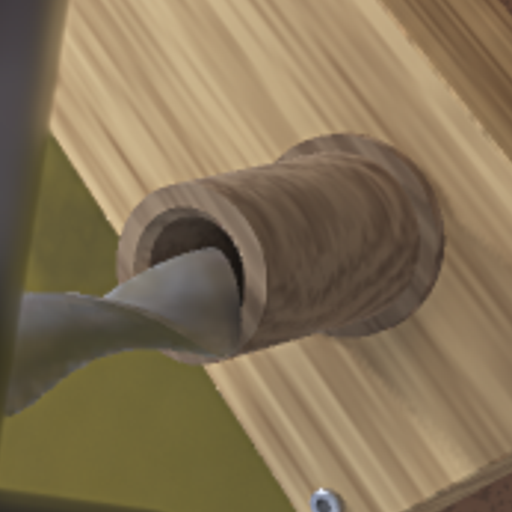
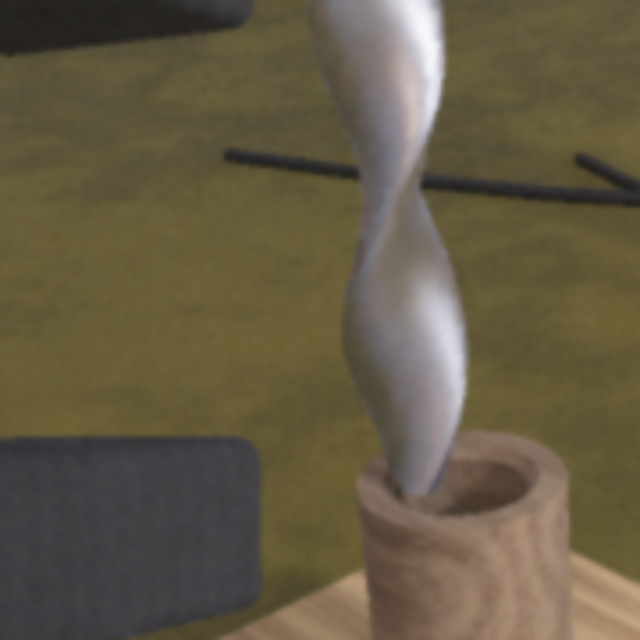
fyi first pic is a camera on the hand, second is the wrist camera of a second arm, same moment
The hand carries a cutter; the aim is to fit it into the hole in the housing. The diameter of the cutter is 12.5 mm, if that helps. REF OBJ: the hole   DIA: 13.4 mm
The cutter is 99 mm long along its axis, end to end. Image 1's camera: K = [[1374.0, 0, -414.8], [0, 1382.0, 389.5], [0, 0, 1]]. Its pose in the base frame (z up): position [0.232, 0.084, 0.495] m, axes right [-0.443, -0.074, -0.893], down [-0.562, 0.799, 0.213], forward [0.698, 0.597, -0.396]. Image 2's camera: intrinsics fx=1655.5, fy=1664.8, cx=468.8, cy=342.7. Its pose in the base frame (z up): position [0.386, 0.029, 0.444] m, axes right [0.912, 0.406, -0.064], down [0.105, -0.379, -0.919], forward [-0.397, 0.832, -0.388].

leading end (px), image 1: x=219, y=301
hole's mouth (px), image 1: x=187, y=275
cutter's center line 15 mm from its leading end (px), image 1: x=122, y=325
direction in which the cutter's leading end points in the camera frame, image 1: [0.89, -0.21, 0.40]
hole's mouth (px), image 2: x=461, y=477
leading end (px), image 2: x=415, y=467
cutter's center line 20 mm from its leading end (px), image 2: x=399, y=285
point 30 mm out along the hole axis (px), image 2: x=440, y=193
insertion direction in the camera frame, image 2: [0.06, 0.92, 0.39]
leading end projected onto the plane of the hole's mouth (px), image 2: x=415, y=469
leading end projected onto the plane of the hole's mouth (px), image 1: x=221, y=300

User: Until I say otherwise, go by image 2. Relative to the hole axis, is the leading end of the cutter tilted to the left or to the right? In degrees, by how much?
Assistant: 0.2° right

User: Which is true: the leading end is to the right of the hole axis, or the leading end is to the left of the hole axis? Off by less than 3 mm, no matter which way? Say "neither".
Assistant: left

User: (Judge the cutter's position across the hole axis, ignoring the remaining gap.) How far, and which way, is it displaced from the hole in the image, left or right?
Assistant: 5 mm left

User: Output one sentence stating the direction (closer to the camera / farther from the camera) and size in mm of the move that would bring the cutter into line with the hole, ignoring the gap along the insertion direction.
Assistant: Move it 3 mm closer to the camera.

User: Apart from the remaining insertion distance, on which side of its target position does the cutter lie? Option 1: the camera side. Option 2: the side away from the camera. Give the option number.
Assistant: 2

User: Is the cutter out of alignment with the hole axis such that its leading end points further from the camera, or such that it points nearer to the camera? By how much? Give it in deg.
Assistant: 0.5° further

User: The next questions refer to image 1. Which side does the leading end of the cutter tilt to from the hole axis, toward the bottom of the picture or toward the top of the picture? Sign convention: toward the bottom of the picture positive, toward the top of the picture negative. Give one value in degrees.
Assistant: 0.4

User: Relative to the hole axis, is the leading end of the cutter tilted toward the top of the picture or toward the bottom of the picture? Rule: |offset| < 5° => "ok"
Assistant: ok

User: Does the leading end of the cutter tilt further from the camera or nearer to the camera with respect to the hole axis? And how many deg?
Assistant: 0.3° further
